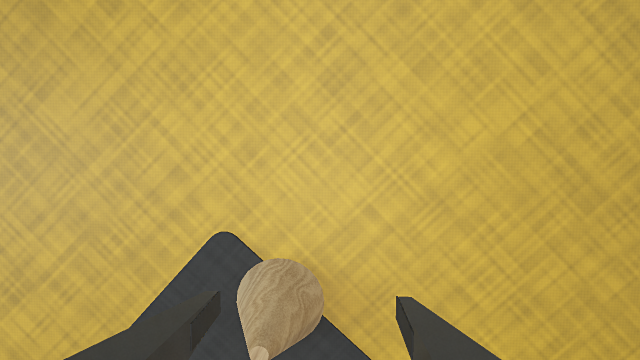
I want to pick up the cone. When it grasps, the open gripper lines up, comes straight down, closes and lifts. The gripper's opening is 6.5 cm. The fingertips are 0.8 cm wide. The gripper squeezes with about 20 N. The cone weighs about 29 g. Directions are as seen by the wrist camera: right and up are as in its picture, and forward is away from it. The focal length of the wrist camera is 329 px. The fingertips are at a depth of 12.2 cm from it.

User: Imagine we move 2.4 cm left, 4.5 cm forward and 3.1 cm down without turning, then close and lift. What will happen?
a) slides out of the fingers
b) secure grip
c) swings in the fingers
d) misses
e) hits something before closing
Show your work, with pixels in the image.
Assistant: Open fingertips: [200, 330] and [327, 335]
Their height above the table: 3.4 cm
Way in: clear.
The fingers overlap it by 2.1 cm from their tips.
Width at the pads: 2.5 cm
Once gripped, the pads press on it about 20° from head-on.
Weight: about 29 g
Center of mass: [275, 314], 0.1 cm horizontally from the middle of where it's gripped
The pads can hold that.
Answer: b
